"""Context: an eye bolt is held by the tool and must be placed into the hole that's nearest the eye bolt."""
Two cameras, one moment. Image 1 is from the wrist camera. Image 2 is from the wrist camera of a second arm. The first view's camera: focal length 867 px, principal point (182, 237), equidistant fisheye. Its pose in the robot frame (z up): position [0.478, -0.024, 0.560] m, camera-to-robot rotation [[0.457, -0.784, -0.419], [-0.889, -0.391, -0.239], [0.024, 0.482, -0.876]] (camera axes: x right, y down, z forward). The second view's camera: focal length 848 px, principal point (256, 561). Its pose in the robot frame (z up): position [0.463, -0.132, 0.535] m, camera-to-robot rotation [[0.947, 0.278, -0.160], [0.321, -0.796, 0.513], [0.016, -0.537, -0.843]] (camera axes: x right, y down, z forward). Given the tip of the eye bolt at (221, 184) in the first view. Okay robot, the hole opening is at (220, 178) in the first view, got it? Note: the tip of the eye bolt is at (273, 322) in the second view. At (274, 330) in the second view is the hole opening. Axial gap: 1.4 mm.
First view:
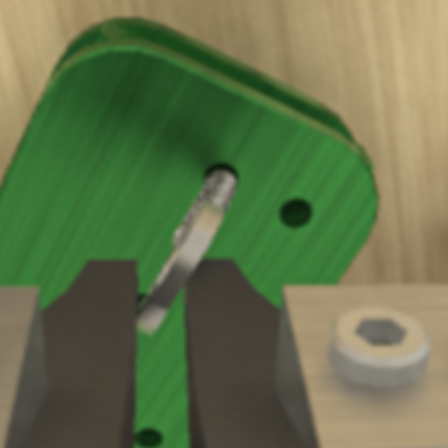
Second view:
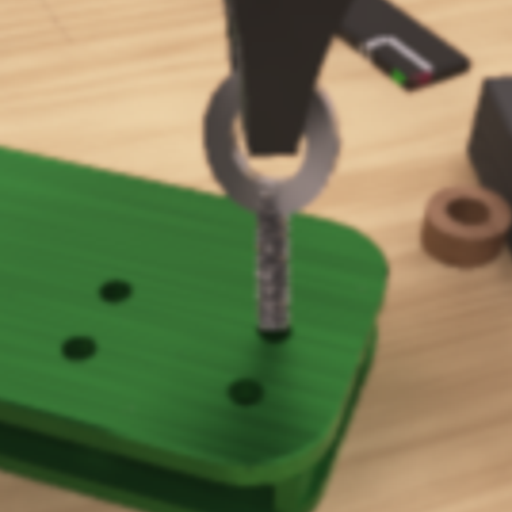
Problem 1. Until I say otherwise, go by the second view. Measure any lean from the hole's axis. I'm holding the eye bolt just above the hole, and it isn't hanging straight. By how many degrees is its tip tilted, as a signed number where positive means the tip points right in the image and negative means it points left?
3°

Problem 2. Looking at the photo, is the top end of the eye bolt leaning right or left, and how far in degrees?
Left, 3°

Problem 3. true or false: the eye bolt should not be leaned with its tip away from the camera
false

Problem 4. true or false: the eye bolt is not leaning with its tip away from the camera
true
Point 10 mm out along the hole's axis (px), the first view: (226, 213)
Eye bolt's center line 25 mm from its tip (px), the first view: (168, 284)
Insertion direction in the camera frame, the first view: [-0.02, -0.48, 0.88]
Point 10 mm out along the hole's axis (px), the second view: (277, 265)
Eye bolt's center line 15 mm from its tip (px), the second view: (271, 200)
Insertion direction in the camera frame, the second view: [-0.02, 0.54, 0.84]
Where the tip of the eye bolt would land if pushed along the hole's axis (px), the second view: (273, 331)
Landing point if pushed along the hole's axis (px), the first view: (221, 179)
